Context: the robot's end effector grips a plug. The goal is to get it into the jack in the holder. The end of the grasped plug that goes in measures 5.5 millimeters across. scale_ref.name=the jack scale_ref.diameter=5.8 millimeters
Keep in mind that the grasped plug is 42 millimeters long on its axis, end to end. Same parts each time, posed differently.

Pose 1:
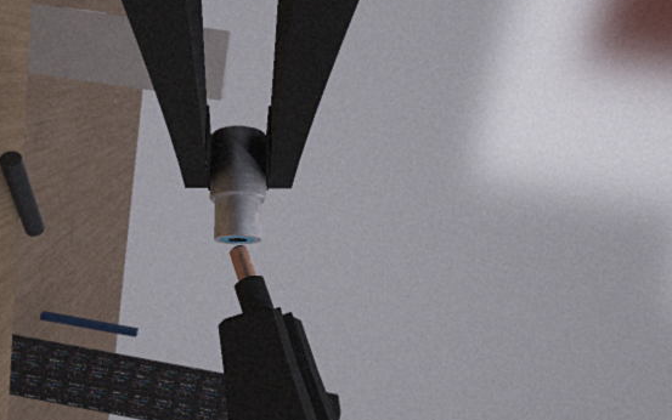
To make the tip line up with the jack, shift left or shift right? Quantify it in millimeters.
right, 0.1 mm
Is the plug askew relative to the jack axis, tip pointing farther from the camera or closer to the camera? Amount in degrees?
farther, 12°
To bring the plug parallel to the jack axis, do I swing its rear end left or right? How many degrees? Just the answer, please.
left, 18°
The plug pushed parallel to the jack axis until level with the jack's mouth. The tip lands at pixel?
(237, 239)

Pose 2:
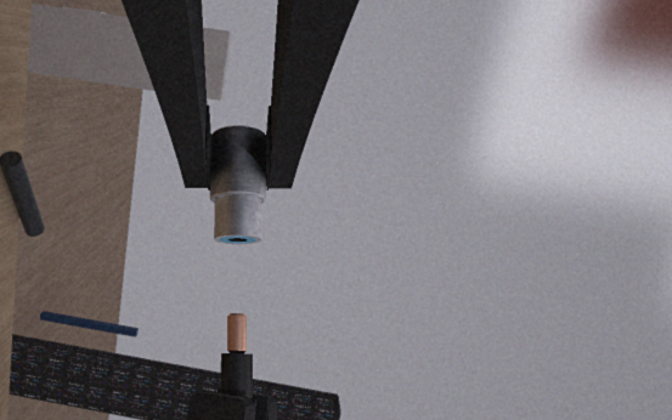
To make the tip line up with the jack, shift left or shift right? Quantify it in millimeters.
0.0 mm
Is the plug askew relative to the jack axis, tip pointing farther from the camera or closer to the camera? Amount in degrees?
0°
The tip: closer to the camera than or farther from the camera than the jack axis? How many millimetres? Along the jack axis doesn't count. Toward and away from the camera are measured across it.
0.0 mm
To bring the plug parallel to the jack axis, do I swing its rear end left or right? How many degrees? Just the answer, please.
0°
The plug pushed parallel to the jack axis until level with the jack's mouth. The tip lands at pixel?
(237, 239)

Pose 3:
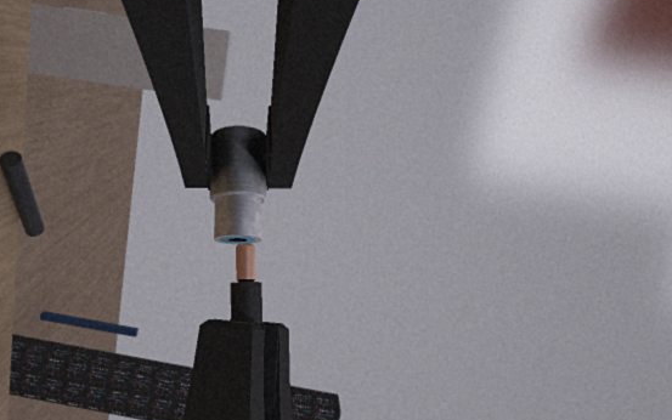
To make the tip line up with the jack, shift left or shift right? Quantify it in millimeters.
left, 2.2 mm
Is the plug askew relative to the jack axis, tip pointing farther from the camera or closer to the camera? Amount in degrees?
closer, 3°
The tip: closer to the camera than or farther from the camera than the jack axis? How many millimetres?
closer, 5.1 mm
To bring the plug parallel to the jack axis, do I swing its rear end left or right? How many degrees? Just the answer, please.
left, 1°
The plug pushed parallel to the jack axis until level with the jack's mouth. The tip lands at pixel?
(245, 236)

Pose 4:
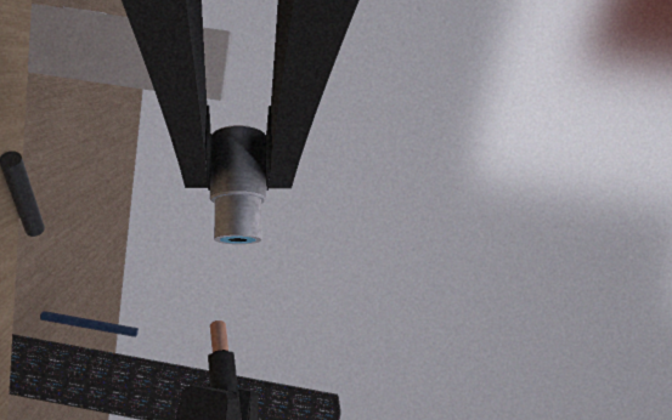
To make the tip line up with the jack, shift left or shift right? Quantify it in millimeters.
right, 6.1 mm
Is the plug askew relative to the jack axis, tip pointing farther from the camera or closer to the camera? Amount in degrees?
farther, 12°
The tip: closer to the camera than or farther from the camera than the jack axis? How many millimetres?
farther, 33.4 mm
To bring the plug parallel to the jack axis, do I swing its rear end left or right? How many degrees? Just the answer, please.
left, 7°
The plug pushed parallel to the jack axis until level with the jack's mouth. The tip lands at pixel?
(218, 258)

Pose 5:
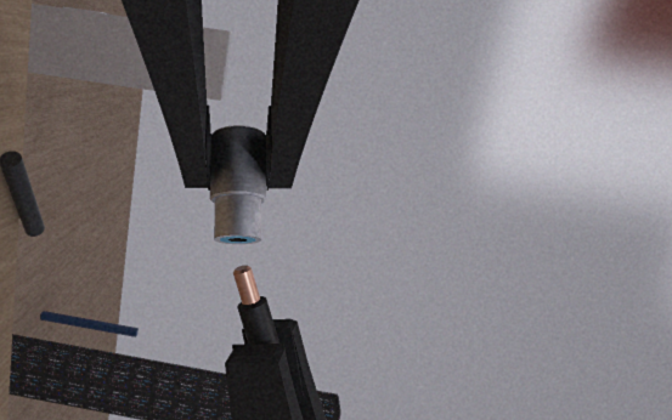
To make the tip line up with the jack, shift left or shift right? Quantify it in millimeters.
left, 1.1 mm
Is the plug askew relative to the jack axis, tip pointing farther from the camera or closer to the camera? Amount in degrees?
closer, 27°
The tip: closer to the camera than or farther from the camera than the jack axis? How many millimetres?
closer, 3.8 mm
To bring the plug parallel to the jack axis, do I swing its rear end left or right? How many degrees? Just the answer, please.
left, 17°
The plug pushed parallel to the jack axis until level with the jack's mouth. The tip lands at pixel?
(241, 237)
